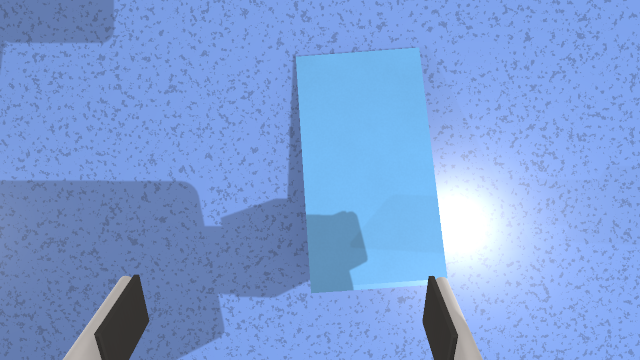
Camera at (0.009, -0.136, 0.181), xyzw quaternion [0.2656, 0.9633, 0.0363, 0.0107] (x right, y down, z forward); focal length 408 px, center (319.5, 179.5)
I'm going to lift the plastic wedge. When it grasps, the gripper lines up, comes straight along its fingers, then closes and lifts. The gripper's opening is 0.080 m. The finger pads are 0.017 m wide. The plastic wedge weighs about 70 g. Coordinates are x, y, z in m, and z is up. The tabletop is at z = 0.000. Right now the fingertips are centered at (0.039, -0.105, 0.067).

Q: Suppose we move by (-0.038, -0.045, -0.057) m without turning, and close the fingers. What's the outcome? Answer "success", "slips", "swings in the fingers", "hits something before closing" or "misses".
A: hits something before closing
